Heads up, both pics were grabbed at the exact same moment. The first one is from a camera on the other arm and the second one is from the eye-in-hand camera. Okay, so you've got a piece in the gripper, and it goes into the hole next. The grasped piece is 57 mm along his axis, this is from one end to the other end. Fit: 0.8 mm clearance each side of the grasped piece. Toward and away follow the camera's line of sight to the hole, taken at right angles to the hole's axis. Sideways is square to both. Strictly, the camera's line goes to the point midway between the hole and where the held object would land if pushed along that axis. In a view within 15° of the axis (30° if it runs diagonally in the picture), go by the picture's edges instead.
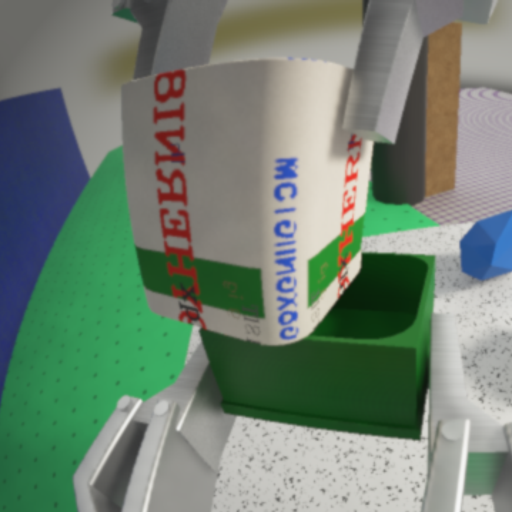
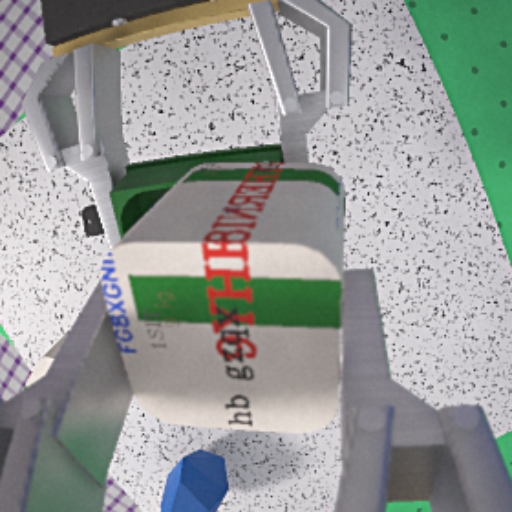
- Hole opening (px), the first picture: (331, 284)
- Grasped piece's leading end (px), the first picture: (256, 279)
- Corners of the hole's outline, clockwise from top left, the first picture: (205, 327), (287, 252), (431, 256), (410, 343)
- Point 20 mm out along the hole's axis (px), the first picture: (325, 218)
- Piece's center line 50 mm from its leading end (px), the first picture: (255, 99)
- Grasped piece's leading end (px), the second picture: (263, 240)
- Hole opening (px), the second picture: (206, 258)
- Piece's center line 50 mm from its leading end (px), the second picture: (229, 331)
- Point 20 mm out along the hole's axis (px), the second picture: (198, 289)
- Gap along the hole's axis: 0.4 cm
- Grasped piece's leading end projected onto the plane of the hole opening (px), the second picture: (263, 234)
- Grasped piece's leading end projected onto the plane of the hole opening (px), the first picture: (259, 292)

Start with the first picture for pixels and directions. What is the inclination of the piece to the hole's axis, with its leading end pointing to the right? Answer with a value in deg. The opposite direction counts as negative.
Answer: -6

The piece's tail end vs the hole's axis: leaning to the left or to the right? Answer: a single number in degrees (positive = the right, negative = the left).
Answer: +6

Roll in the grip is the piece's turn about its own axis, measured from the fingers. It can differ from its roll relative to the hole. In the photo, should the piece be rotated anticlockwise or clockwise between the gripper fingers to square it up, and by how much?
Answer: It should be rotated 4° anticlockwise between the fingers.

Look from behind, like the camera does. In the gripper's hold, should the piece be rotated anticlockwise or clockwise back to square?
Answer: It should be rotated anticlockwise by 4 degrees.

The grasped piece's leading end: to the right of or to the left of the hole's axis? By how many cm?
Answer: Left, 2.1 cm

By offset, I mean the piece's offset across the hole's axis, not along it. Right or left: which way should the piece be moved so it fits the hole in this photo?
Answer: right

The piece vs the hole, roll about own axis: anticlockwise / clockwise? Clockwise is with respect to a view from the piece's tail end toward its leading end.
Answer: Clockwise

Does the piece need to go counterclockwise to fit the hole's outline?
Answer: Yes

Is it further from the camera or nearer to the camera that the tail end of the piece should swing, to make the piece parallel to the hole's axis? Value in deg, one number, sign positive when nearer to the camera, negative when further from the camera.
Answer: -5

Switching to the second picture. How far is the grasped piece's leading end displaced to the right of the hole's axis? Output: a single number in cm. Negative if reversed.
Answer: +1.8
